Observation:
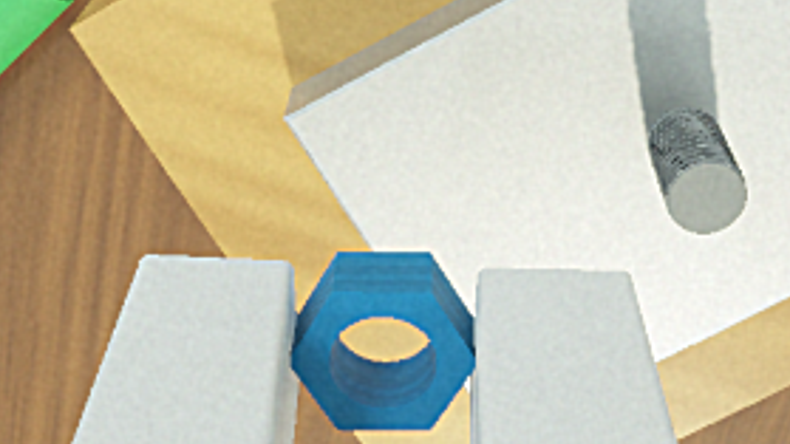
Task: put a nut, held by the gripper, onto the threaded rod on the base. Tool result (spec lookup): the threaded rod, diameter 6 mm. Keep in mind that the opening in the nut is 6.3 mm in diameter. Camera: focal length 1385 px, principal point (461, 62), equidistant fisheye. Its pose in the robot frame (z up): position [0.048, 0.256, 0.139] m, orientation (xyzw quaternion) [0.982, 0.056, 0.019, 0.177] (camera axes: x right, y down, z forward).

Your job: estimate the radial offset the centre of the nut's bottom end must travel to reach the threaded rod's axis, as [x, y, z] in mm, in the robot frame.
[21.7, 4.0, 0.0]

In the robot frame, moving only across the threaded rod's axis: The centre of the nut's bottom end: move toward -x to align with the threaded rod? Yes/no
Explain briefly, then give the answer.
Move to the right ≈ 21.9 mm, along [0.96, 0.29, 0.00]
Move further from the camera ≈ 2.4 mm, along [0.29, -0.96, 0.00]
x: 21.9 × 0.96 + 2.4 × 0.29 = 21.7 mm
=> No

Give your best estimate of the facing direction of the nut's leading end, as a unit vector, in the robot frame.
[0.00, 0.00, -1.00]

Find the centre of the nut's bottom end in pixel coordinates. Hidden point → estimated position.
(385, 318)

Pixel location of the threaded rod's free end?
(707, 199)

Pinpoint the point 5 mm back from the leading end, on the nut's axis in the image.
(382, 362)

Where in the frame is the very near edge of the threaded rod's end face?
(703, 162)

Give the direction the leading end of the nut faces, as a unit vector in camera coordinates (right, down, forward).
[-0.02, -0.35, 0.94]

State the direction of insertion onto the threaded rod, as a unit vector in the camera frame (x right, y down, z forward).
[-0.02, -0.35, 0.94]

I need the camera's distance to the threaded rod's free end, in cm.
9.7 cm

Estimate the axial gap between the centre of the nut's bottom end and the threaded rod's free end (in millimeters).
13.1

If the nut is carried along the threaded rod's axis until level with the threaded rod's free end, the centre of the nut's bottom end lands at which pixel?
(391, 221)
